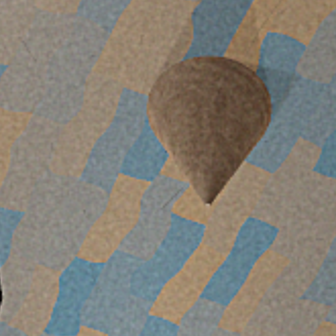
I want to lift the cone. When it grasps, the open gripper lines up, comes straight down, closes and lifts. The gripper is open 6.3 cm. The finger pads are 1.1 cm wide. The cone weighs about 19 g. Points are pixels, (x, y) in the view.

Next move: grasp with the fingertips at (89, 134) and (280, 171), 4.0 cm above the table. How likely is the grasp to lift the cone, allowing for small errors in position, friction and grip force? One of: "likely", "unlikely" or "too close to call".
too close to call
